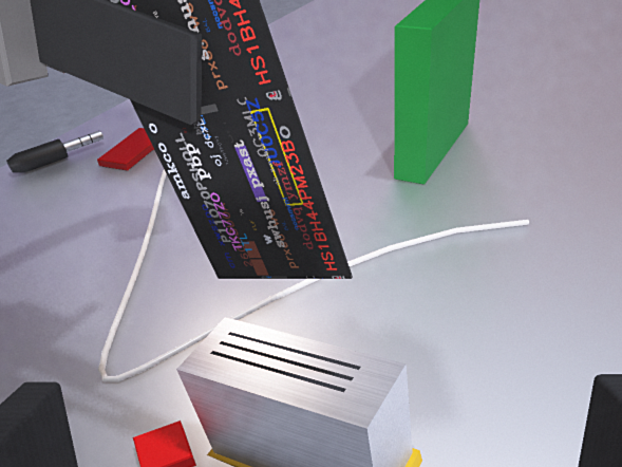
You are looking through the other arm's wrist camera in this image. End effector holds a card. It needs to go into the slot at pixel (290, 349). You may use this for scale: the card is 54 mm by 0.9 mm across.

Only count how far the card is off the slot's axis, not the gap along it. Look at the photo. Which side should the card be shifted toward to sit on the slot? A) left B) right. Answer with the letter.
A
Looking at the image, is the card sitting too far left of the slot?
No
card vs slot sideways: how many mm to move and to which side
2.4 mm, left
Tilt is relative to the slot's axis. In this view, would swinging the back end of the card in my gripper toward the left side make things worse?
Yes
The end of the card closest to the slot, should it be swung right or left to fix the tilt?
It should be swung left.
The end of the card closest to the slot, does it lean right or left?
It leans right.
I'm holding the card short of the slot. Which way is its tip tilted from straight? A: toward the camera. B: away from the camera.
A
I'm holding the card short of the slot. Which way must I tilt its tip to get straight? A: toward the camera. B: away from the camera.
B
